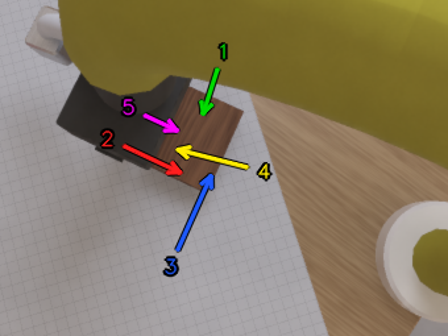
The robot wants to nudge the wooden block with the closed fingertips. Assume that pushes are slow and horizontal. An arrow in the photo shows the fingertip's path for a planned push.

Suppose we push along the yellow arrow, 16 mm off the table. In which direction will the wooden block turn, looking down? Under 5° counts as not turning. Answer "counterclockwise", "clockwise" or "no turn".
clockwise
